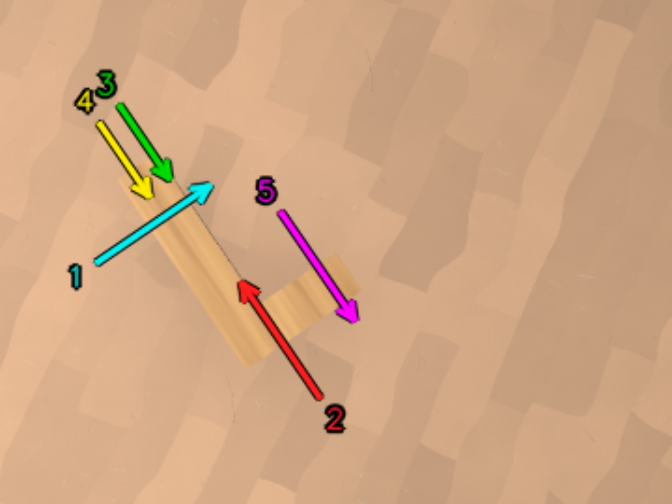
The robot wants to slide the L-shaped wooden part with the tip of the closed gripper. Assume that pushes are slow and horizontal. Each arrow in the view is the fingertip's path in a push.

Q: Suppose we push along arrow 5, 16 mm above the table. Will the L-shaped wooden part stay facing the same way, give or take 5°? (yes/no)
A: no
